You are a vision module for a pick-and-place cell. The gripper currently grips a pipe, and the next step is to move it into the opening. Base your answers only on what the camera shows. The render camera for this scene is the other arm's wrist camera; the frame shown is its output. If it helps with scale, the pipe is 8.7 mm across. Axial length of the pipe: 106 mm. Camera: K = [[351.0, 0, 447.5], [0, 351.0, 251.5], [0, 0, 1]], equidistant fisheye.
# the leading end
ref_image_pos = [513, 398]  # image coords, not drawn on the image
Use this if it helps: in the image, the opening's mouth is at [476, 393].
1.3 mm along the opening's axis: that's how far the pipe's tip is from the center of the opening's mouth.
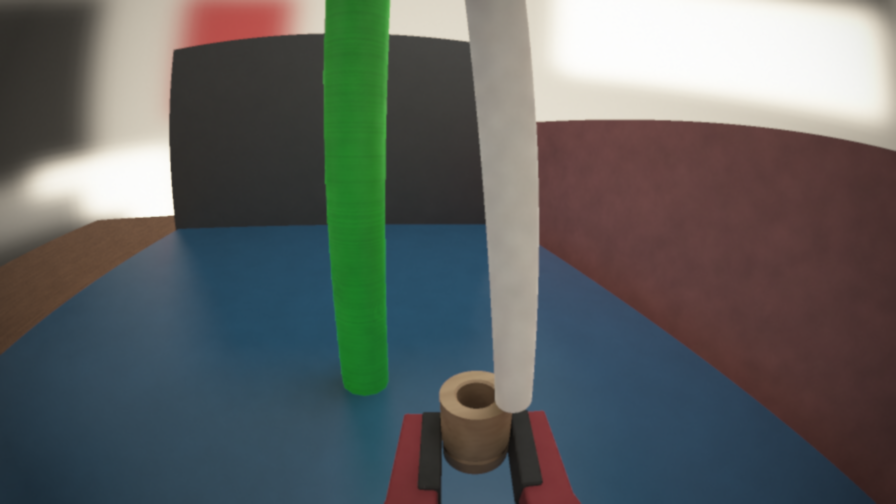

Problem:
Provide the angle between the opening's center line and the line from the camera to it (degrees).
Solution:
48°
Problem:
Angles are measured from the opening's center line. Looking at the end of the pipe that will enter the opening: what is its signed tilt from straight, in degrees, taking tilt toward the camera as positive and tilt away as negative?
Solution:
-9°
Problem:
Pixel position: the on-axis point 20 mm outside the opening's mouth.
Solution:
[477, 325]
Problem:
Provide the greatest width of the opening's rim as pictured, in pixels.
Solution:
40 px
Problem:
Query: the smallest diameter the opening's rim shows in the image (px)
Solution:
26 px
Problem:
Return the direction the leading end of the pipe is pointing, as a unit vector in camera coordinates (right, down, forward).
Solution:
[0.11, 0.88, 0.46]
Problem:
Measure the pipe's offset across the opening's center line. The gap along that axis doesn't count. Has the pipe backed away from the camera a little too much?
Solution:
No
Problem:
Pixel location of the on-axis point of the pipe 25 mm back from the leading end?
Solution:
[514, 317]
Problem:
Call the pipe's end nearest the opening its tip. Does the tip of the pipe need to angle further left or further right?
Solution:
Further left
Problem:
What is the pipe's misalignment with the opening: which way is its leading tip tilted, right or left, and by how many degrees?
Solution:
Right, 3 degrees
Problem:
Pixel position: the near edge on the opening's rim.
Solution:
[474, 407]
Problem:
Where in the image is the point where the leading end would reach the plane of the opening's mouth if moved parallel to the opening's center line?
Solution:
[512, 402]
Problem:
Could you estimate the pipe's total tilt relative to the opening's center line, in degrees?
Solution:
10°
